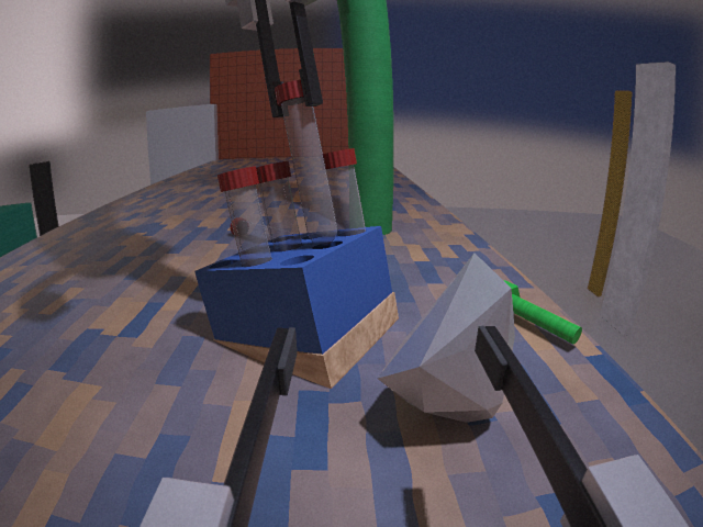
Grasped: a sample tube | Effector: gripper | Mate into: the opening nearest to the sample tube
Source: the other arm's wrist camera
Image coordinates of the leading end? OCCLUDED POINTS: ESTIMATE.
(325, 244)
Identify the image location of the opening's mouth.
(327, 245)
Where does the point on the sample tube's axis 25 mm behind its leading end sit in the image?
(317, 209)
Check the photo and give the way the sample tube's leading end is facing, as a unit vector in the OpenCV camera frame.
[0.19, 0.95, 0.24]
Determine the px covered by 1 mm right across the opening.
1.4
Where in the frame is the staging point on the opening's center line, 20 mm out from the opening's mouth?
(321, 217)
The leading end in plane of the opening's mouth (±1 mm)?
yes
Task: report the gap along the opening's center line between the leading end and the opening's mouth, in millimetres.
0.2
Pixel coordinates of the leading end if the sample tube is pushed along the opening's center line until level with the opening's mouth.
(325, 244)
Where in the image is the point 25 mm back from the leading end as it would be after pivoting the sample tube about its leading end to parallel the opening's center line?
(318, 209)
